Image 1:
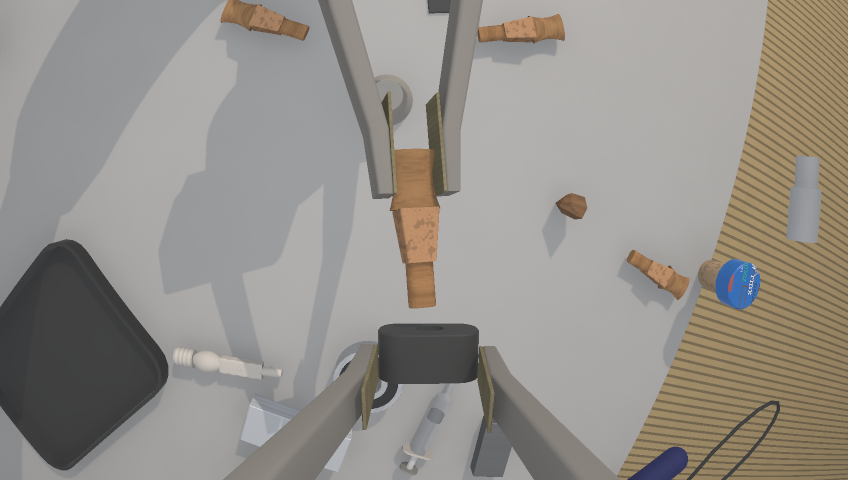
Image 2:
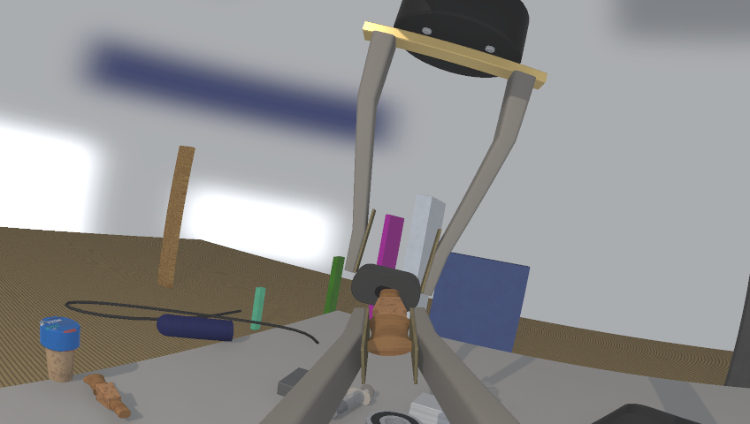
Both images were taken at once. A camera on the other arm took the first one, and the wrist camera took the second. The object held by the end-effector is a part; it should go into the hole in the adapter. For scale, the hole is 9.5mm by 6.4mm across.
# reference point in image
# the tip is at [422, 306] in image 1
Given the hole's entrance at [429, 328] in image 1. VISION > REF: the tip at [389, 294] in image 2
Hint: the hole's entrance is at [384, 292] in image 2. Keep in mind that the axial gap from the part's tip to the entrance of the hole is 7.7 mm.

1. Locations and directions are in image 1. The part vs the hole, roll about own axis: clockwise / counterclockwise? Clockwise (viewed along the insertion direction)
Counterclockwise
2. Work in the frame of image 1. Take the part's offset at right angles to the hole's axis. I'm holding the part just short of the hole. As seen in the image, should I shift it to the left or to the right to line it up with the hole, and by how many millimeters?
To the right, 2.4 mm
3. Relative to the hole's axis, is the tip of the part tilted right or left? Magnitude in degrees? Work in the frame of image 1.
5 degrees right
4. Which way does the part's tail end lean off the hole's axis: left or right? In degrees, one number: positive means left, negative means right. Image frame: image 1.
5
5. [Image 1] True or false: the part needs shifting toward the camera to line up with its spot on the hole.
False
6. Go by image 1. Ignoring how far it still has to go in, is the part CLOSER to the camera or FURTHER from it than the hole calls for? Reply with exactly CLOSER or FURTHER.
CLOSER
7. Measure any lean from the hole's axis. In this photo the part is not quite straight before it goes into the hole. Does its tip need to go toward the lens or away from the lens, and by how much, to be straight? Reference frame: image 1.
Away from the lens, 5°
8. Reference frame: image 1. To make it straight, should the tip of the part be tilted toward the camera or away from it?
The tip should be tilted 5° away from the camera.
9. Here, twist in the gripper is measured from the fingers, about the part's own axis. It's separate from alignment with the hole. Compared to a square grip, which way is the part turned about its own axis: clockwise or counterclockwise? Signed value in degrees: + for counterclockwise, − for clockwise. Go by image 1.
0
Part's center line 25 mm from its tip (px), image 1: [416, 231]
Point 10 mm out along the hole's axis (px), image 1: [429, 299]
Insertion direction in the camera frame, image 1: [-0.01, 1.00, 0.06]
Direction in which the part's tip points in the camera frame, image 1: [0.07, 1.00, -0.03]
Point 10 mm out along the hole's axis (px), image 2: [382, 298]
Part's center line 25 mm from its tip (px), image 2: [389, 316]
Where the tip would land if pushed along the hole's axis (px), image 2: [390, 290]
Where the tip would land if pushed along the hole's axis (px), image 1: [422, 329]
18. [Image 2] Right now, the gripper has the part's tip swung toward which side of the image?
Left
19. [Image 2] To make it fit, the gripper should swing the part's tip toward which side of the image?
Right
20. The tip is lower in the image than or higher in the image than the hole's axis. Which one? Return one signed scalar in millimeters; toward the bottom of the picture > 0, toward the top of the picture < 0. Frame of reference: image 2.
-1.2
